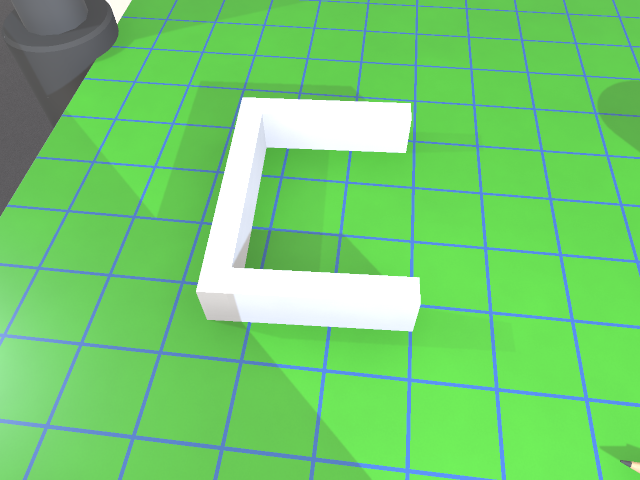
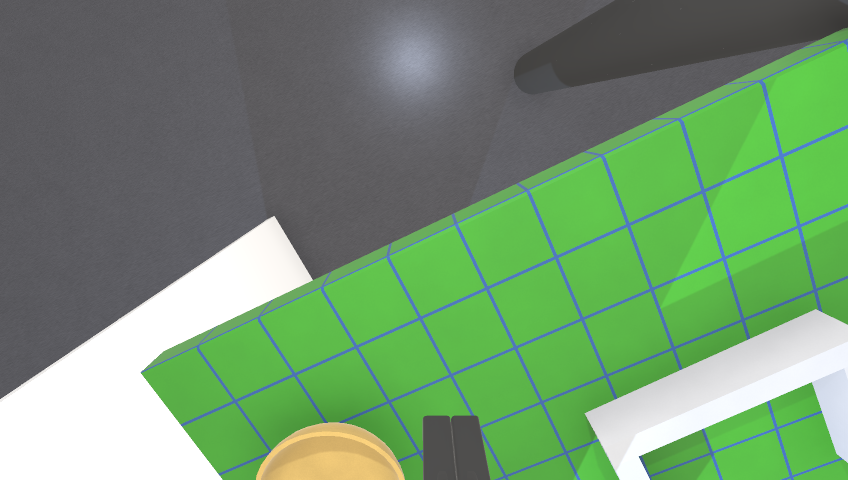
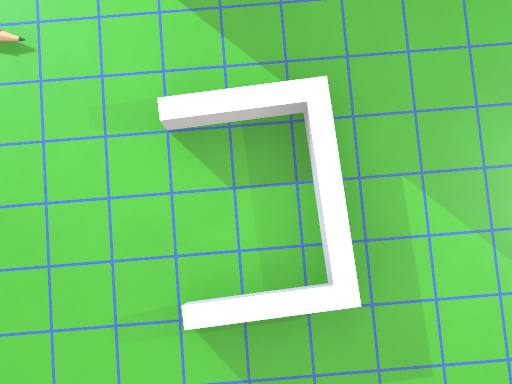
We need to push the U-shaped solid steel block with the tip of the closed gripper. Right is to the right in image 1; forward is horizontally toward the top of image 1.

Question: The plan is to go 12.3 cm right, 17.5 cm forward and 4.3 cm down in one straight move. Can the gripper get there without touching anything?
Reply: Yes
